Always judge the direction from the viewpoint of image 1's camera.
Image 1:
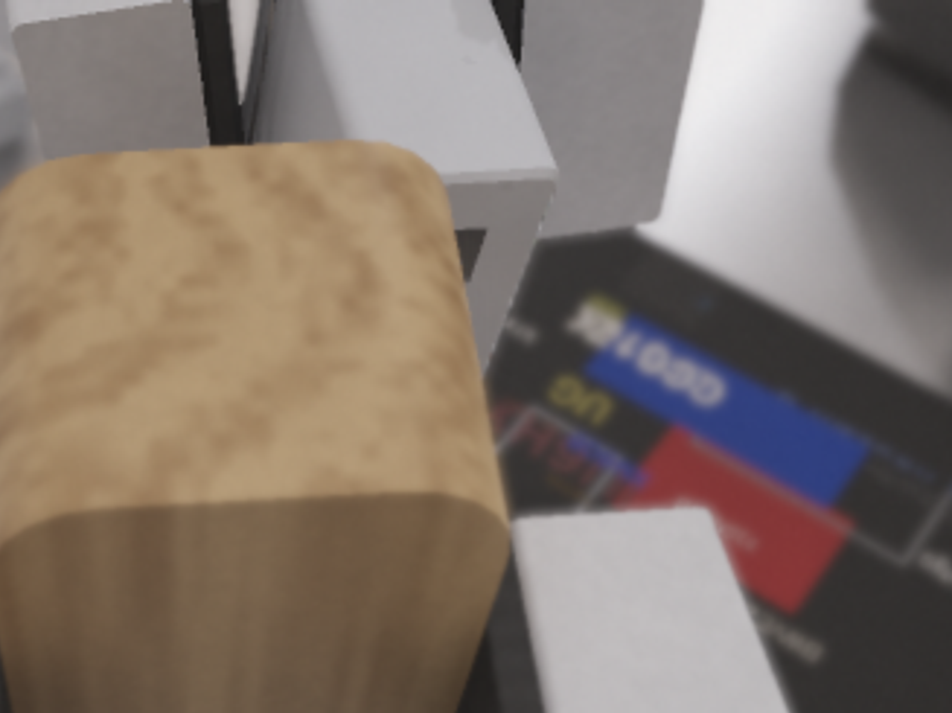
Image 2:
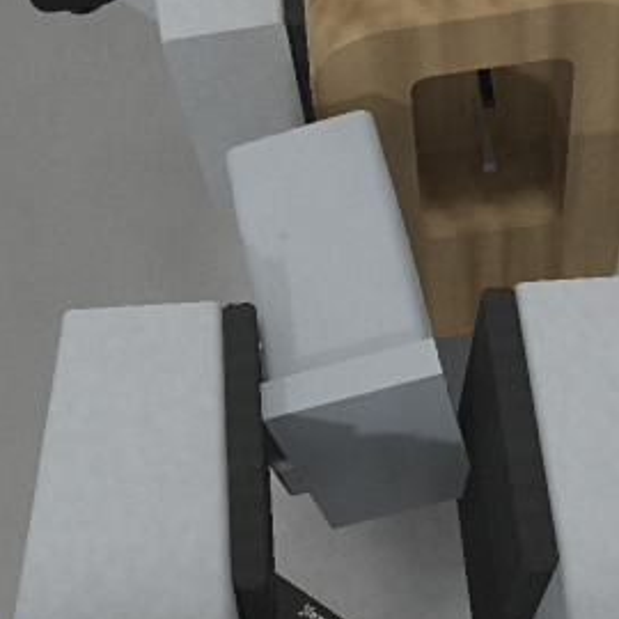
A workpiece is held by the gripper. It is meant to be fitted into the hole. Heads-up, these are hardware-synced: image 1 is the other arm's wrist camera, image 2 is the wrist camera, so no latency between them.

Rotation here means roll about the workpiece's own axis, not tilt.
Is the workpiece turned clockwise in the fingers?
Yes

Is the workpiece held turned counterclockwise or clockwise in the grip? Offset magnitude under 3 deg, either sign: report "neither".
Clockwise
